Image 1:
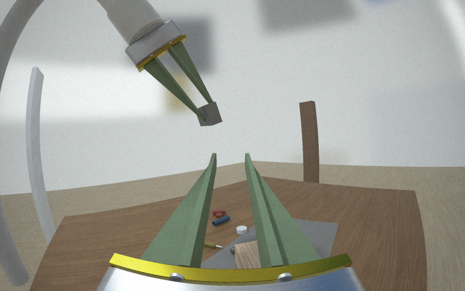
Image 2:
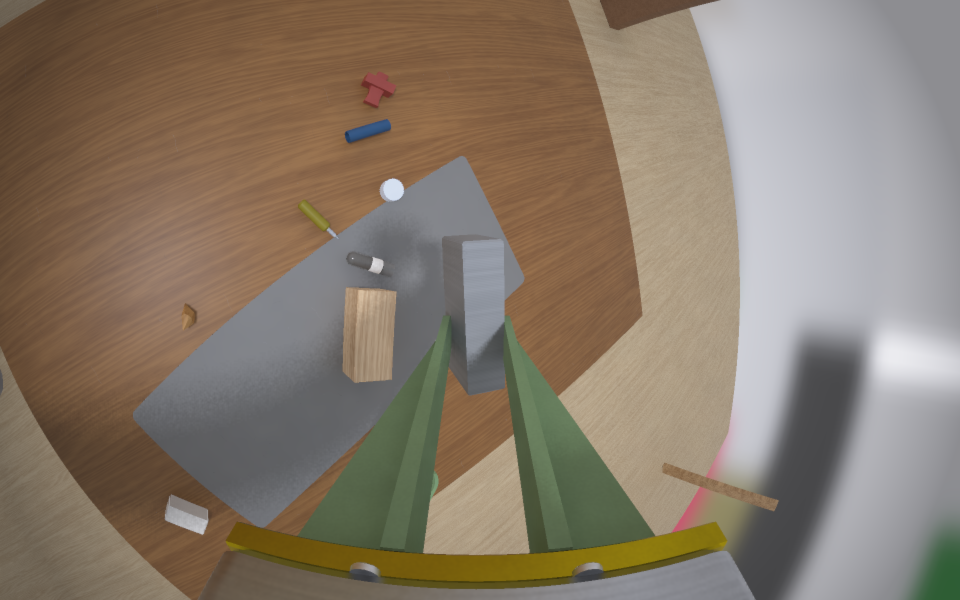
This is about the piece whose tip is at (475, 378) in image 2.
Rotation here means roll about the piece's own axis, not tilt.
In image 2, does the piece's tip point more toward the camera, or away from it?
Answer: Away
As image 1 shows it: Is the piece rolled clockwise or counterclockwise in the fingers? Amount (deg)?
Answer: Clockwise, 20°
